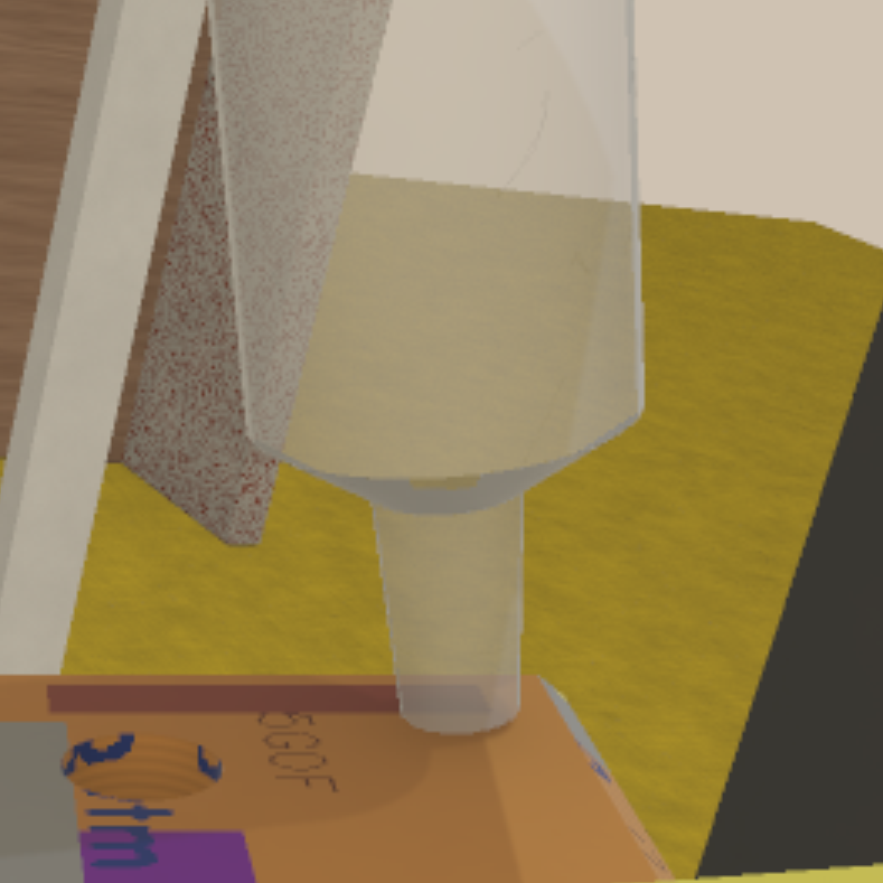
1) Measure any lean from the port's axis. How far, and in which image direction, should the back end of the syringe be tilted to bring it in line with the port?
7° to the right
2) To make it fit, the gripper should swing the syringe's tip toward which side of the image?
Left
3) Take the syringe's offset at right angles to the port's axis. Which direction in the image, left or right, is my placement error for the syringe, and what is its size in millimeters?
Right, 11.5 mm
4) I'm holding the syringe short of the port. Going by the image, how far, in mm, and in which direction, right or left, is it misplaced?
11.5 mm, right
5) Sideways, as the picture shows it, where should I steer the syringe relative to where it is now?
Further left
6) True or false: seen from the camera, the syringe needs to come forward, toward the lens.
True
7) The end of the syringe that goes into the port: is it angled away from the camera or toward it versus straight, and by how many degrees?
Away from the camera, 3°
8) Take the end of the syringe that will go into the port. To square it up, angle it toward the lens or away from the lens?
Toward the lens
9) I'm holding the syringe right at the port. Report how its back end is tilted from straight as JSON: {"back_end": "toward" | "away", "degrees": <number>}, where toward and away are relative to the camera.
{"back_end": "toward", "degrees": 3}
